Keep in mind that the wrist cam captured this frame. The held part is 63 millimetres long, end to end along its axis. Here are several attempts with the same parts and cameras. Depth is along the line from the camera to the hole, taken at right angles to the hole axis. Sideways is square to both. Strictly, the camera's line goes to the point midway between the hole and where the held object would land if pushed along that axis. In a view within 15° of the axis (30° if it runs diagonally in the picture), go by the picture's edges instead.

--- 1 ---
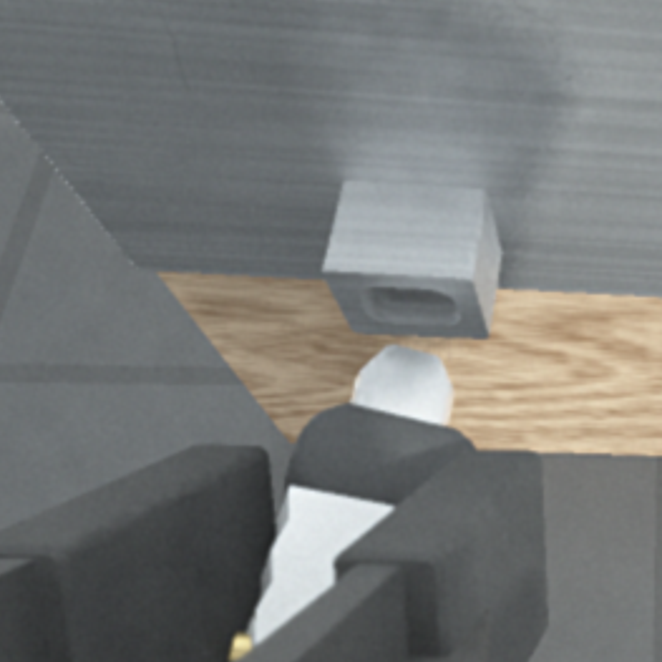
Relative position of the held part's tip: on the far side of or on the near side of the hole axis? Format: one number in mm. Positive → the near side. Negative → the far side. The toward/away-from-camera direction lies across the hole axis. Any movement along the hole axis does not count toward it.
-4

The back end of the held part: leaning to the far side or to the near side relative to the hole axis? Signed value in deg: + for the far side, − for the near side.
0

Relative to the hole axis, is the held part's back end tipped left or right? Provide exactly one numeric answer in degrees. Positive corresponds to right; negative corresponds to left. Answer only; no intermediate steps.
-2

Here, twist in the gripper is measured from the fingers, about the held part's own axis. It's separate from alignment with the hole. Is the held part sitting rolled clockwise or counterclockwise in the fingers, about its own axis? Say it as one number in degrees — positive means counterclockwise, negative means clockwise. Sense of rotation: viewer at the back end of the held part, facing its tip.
-30
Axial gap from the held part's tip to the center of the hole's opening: 4 mm

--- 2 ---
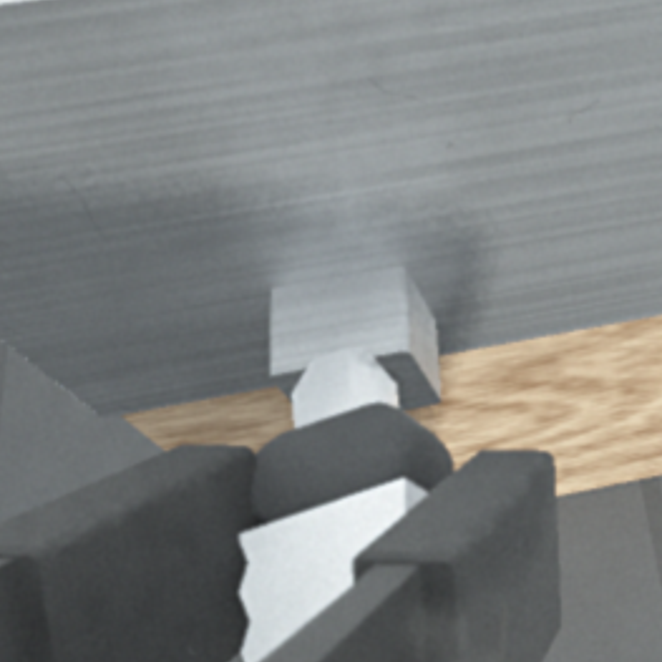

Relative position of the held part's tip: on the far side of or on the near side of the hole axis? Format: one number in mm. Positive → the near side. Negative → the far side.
6

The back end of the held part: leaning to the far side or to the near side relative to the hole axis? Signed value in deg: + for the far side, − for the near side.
0

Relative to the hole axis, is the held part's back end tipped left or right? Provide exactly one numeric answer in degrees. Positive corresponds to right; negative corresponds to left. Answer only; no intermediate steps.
3

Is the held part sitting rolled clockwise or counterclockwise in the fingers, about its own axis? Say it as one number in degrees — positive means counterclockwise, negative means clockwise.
11
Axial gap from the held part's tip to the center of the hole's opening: 0 mm

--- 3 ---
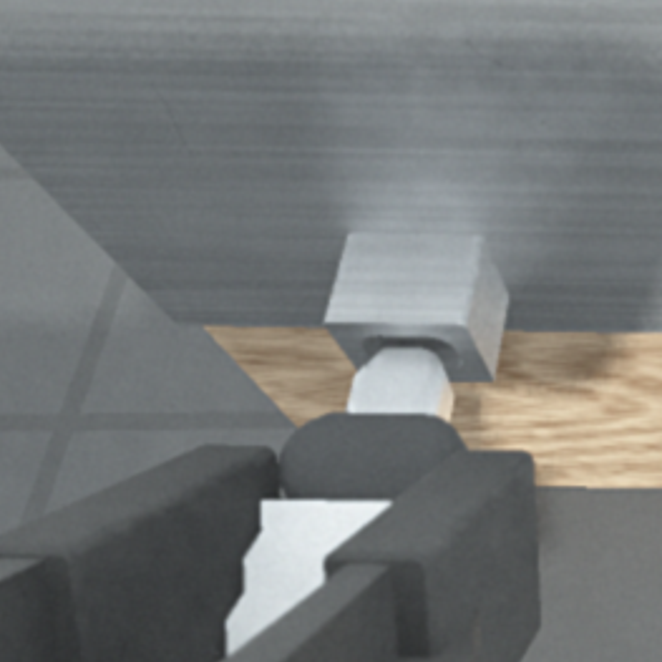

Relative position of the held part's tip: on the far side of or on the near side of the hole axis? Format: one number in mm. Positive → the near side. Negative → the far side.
0

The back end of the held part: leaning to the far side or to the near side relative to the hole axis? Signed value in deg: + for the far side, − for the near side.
0

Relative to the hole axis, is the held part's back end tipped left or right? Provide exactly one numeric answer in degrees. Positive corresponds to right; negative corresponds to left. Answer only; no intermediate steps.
0

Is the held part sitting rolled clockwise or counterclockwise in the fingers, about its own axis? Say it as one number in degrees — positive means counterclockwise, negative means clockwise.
0
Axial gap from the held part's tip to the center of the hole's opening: 1 mm

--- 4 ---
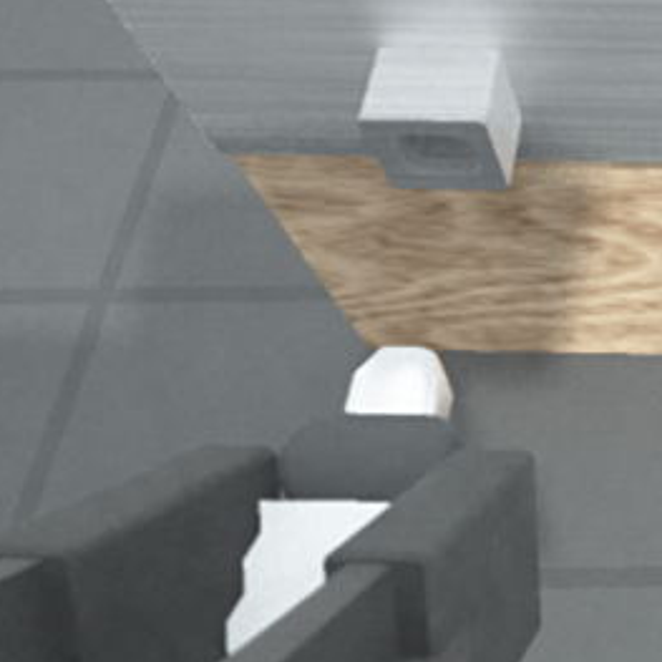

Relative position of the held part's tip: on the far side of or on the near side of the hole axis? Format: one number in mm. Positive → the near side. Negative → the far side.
1

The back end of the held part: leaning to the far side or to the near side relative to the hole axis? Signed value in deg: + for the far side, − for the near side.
0

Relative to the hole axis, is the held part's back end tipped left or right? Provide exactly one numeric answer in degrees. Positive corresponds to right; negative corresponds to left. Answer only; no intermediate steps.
0

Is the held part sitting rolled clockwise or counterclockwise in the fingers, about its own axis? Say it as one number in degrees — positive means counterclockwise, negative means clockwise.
0
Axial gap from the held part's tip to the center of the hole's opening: 28 mm

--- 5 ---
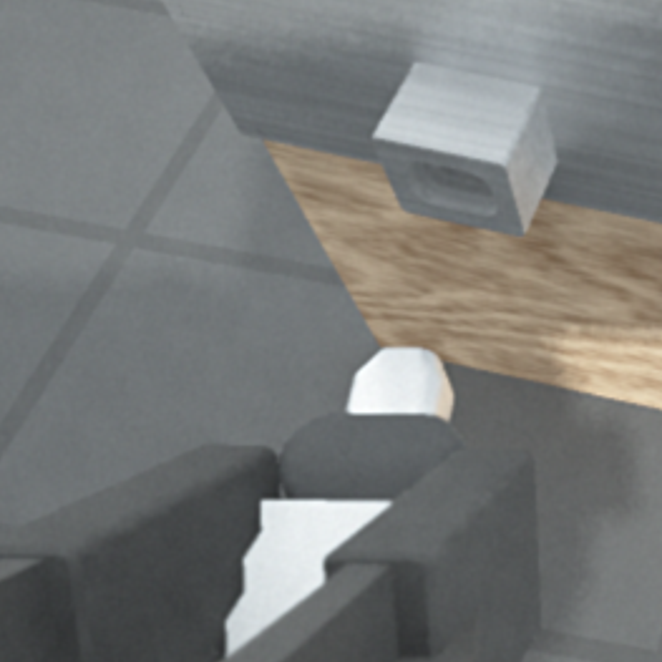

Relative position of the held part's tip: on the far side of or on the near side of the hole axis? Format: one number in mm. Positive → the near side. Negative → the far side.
-6

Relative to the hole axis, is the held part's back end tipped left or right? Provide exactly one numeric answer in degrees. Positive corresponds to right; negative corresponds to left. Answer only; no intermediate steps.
10

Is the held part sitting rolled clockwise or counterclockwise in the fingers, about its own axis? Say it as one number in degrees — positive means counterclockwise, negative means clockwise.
0
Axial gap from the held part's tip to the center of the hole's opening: 17 mm

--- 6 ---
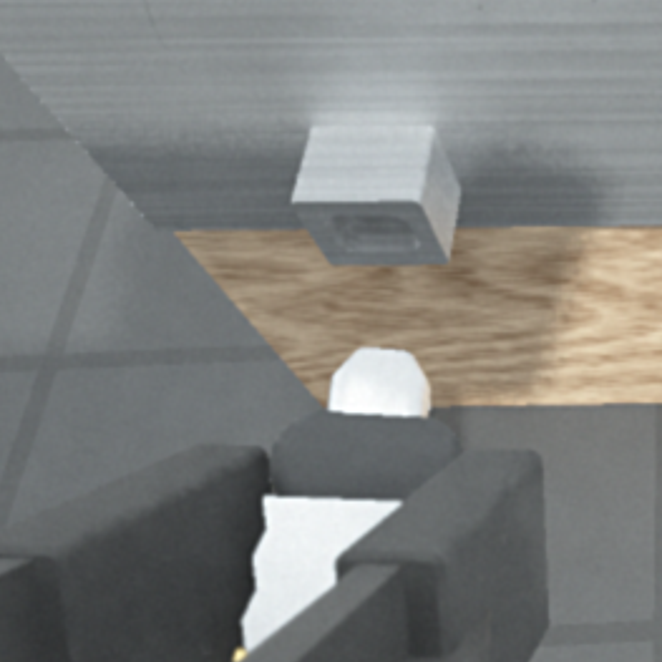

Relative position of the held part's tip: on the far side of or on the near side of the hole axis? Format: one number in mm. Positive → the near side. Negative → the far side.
5

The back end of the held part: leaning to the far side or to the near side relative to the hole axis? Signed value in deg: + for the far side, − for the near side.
-2

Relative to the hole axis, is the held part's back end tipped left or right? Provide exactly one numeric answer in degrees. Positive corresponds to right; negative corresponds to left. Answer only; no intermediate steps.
4

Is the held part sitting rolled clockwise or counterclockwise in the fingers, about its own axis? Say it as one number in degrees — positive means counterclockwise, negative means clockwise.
-18
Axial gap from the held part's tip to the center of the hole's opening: 19 mm

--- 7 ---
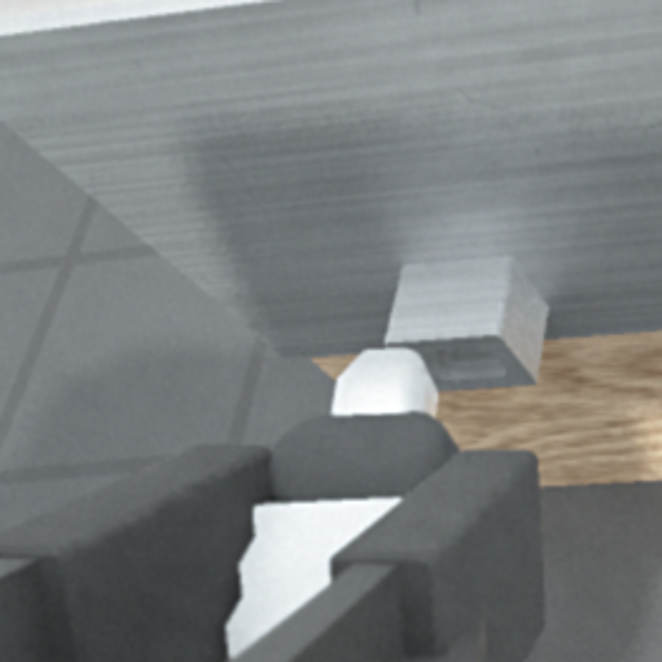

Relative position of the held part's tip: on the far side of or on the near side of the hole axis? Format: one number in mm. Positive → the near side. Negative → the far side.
12

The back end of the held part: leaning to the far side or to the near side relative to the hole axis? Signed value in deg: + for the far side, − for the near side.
-2

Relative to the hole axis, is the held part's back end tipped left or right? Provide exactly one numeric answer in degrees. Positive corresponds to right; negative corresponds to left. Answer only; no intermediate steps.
4

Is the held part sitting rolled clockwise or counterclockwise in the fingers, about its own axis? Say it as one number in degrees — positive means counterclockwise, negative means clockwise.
0
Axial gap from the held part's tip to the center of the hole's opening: 7 mm

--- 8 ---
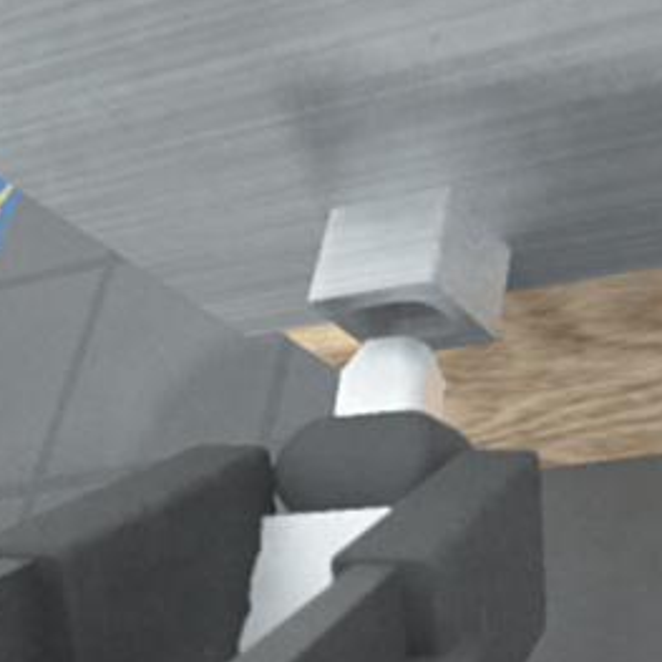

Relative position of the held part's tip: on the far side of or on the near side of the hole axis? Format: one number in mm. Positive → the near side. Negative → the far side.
-2

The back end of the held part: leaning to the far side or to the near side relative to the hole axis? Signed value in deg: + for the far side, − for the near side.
6

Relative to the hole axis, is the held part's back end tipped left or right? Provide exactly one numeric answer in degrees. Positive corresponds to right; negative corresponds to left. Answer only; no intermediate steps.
4

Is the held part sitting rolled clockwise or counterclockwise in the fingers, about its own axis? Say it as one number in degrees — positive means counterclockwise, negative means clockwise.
15
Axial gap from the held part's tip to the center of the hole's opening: 2 mm
